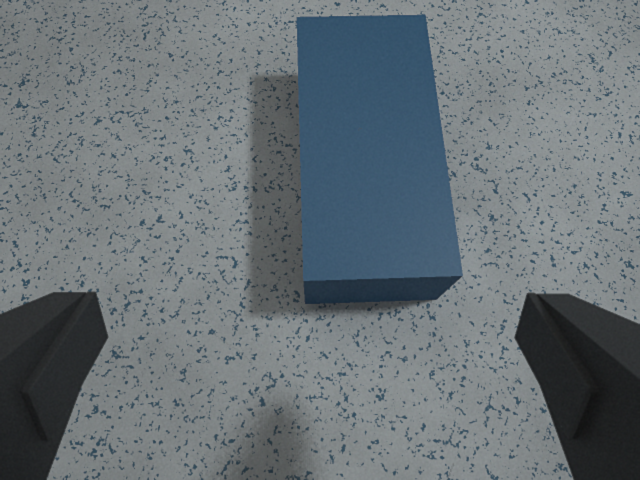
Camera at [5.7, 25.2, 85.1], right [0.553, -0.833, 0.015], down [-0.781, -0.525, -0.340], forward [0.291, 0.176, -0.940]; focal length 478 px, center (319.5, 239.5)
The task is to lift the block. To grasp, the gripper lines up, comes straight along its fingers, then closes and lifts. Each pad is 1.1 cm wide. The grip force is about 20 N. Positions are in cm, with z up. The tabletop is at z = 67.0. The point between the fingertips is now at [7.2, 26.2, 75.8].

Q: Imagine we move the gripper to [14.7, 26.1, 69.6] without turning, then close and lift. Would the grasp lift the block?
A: No.

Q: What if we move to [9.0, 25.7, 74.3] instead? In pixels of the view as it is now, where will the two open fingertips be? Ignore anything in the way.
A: [198, 272] and [545, 273]

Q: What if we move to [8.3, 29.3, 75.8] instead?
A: [29, 188] and [411, 190]

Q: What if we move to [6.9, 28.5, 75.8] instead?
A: [5, 262] and [409, 263]

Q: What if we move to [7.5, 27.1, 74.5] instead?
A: [103, 291] and [461, 293]

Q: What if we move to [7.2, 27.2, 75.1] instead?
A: [80, 293] and [461, 294]

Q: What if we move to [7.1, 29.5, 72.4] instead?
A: [62, 273] and [358, 274]

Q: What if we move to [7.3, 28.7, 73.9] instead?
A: [62, 266] and [395, 267]

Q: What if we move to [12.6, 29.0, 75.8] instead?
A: [170, 58] and [509, 62]
